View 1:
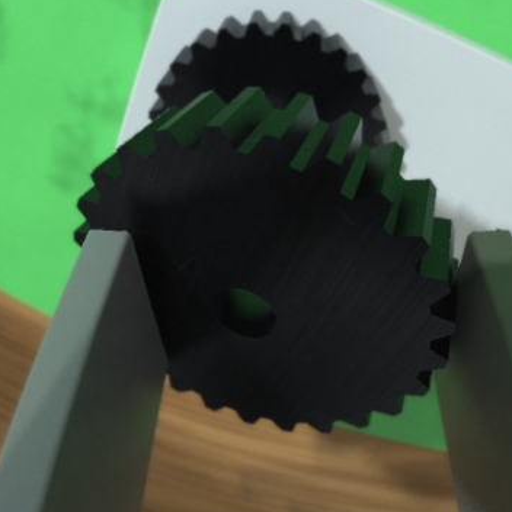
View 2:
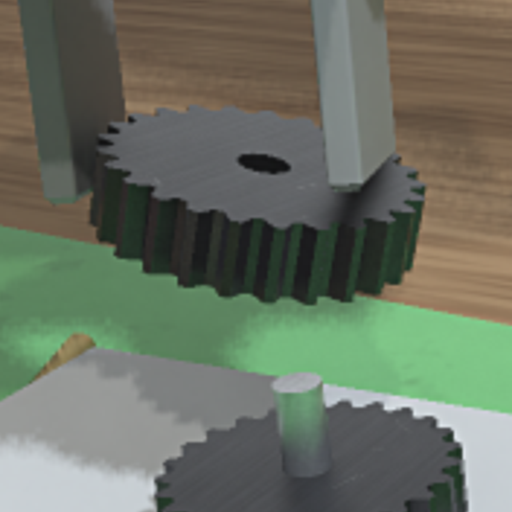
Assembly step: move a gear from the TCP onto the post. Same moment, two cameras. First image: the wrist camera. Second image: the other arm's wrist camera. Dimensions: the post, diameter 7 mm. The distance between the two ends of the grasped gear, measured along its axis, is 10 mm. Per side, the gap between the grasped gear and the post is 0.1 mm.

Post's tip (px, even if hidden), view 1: [261, 175]
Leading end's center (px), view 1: [274, 257]
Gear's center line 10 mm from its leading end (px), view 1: [245, 312]
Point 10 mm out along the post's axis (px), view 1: [256, 209]
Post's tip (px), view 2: [296, 382]
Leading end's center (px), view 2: [252, 235]
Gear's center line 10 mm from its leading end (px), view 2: [263, 165]
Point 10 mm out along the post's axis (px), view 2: [287, 316]
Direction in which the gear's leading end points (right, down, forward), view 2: [-0.18, 0.89, 0.41]
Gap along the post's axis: 22 mm
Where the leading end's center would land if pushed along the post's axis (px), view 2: [274, 385]
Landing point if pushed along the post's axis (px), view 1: [280, 171]
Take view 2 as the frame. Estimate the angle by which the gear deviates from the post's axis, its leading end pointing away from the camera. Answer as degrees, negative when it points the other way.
4.1
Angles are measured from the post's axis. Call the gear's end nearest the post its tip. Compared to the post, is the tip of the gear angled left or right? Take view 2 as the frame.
Left.
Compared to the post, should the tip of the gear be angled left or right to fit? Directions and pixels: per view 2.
Right.
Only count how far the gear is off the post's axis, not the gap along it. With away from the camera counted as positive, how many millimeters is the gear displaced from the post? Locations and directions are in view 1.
-1 mm
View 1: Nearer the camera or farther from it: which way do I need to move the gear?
Farther from it.
